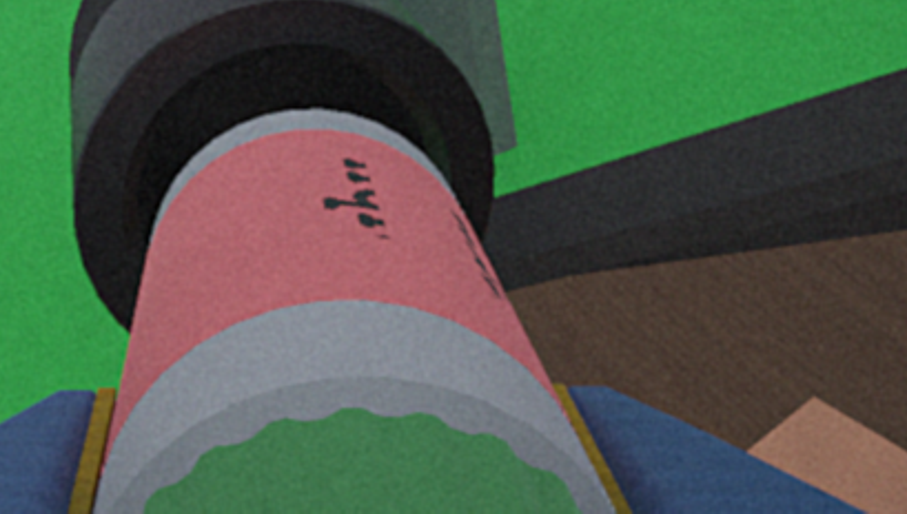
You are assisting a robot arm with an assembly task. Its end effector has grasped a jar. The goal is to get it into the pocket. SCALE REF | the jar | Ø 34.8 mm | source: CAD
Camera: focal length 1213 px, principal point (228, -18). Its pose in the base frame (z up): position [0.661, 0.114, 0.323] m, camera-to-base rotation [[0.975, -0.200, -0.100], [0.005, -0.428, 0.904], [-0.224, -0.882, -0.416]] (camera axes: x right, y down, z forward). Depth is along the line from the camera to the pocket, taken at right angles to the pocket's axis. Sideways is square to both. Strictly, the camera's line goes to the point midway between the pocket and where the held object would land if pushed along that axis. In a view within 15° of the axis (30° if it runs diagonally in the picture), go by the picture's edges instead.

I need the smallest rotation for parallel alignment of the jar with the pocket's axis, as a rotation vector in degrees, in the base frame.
[9, 2, 6]

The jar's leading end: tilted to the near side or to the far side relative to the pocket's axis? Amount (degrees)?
9.7° to the far side

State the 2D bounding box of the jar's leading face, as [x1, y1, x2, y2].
[170, 124, 446, 386]

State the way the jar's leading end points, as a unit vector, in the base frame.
[-0.05, 0.96, -0.28]

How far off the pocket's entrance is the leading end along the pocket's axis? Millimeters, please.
13 mm

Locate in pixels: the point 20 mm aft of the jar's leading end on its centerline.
(319, 338)

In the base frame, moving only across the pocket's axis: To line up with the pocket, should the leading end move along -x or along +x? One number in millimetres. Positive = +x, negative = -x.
0

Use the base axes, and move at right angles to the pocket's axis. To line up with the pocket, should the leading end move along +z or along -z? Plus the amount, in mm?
1 mm +z

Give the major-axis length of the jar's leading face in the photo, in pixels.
277

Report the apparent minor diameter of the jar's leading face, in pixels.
262

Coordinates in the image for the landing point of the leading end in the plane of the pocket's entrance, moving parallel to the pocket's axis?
(288, 205)

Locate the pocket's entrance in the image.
(289, 201)

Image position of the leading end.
(308, 257)

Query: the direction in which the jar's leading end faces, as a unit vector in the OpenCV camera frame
[0.01, -0.16, 0.99]

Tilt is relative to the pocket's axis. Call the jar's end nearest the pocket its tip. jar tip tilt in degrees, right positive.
5.4

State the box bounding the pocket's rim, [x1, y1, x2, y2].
[139, 60, 434, 333]

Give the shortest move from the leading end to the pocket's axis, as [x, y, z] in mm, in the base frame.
[0.2, 0.1, 0.6]
